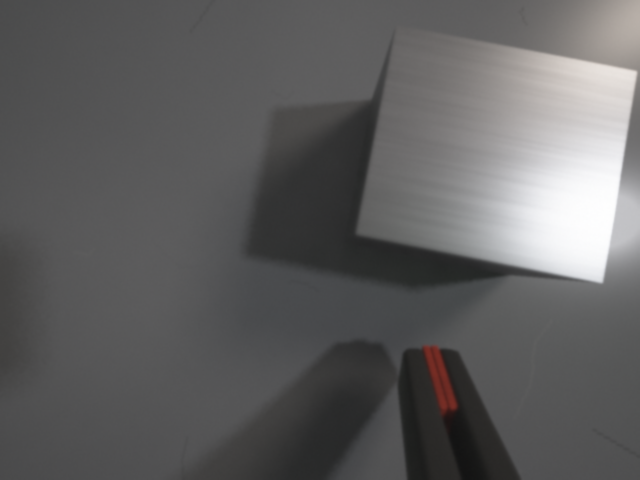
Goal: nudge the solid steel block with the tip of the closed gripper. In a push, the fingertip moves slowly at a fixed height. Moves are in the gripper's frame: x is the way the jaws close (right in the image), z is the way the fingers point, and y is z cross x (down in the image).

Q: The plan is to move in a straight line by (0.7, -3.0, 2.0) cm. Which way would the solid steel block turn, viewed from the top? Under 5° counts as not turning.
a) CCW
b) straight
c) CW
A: b

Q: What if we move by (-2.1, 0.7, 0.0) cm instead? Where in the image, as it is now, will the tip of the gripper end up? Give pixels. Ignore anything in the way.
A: (328, 386)

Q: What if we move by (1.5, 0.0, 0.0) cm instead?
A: (498, 365)
